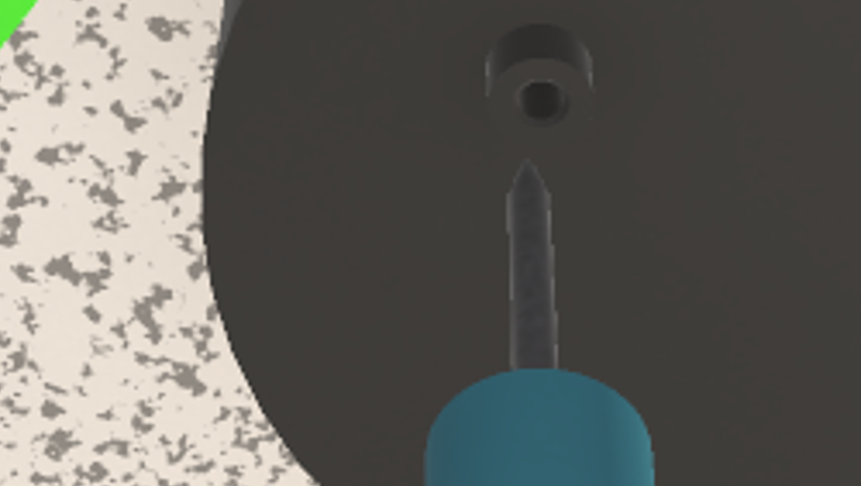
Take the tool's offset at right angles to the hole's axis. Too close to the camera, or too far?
Too close.
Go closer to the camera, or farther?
Farther.
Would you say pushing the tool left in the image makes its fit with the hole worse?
Yes
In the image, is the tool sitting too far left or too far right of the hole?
Left
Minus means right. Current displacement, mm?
1.0 mm
